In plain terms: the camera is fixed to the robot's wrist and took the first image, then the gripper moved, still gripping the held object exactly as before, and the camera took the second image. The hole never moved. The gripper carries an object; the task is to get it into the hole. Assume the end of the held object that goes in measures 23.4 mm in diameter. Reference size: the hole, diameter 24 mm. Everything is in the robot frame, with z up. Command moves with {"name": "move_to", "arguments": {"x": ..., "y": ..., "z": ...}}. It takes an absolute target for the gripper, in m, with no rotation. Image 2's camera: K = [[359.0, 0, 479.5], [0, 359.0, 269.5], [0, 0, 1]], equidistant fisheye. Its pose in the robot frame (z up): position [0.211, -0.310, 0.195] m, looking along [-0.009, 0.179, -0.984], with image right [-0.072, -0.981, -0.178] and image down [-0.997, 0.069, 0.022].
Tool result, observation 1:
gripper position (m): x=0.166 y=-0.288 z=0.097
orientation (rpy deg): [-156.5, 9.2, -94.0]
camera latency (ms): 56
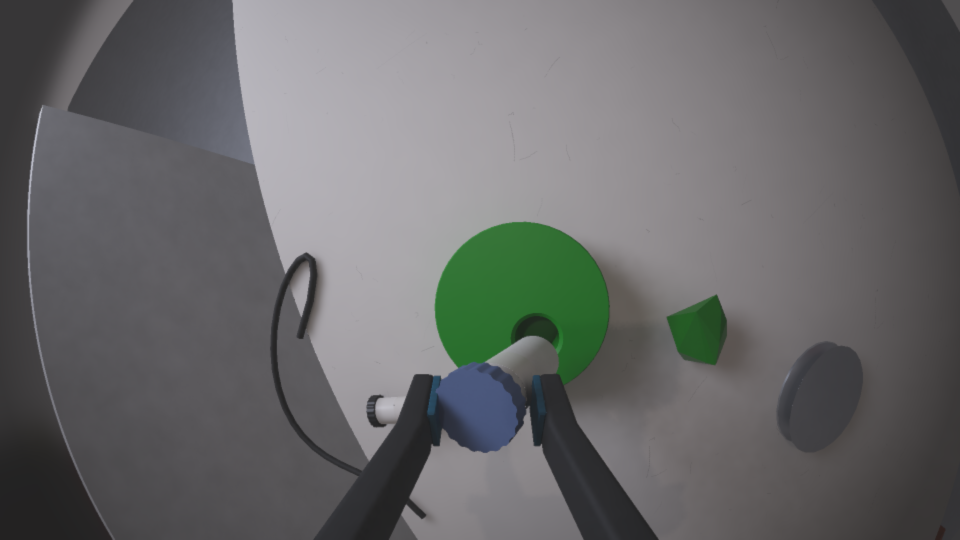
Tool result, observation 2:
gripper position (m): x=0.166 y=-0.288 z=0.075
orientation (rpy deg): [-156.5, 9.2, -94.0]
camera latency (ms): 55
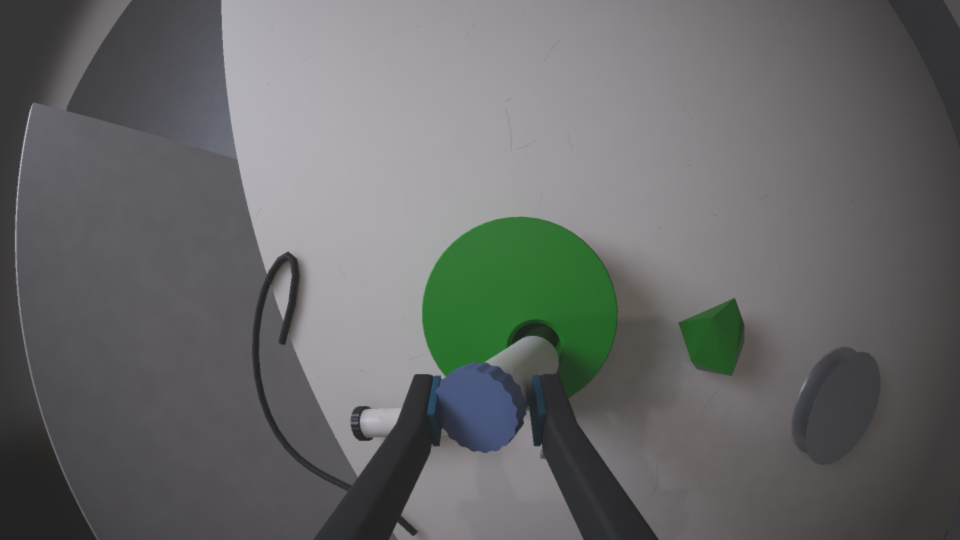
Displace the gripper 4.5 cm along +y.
{"name": "move_to", "arguments": {"x": 0.166, "y": -0.243, "z": 0.075}}

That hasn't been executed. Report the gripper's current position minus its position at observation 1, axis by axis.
x=0.000 y=0.000 z=-0.022

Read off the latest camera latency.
55 ms
